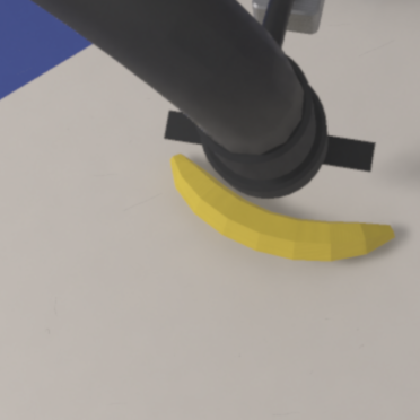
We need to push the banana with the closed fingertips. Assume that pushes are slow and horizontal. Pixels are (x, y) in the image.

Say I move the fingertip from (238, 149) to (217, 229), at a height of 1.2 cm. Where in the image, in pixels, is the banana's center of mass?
(268, 221)

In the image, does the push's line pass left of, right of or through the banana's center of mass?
Left of it

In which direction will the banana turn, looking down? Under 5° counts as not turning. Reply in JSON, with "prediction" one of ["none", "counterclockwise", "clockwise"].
{"prediction": "counterclockwise"}
